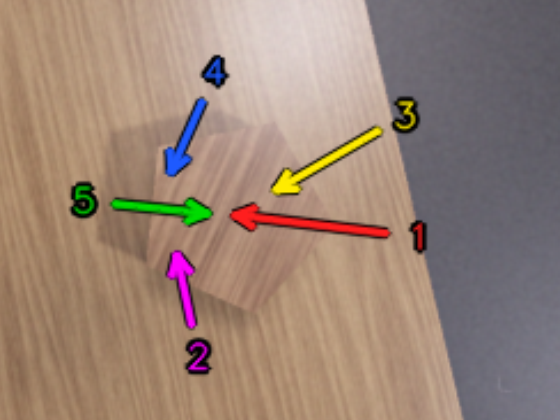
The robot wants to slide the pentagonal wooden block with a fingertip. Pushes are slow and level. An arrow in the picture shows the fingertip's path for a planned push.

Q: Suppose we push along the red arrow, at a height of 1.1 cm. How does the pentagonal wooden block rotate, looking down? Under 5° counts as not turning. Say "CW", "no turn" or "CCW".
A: no turn
